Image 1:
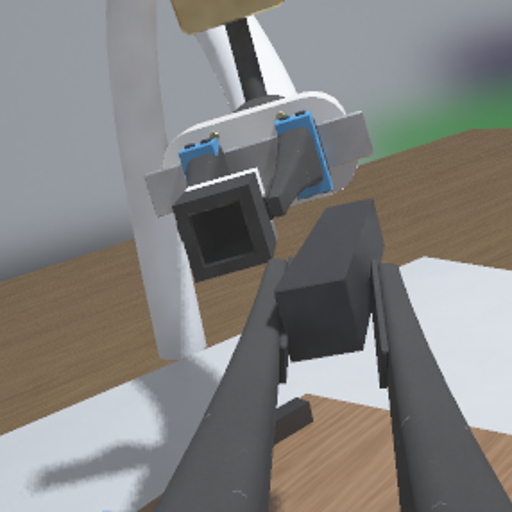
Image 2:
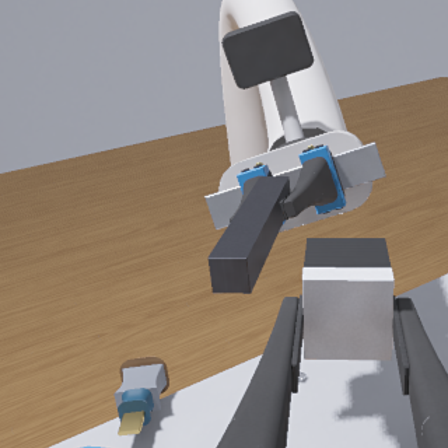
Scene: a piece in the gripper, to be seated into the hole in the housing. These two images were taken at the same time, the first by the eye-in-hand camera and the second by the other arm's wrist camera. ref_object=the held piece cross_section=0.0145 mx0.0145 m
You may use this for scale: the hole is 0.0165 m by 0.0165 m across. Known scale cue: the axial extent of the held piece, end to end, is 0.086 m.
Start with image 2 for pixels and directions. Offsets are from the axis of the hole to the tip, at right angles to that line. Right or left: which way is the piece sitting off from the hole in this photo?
left
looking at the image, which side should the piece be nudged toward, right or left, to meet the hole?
right
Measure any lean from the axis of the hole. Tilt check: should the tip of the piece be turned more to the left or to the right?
right
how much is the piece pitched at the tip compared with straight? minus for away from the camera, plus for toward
-5°
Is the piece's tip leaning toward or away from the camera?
It's leaning away from the camera.
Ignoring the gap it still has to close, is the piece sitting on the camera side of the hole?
No
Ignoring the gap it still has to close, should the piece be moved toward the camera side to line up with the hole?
Yes
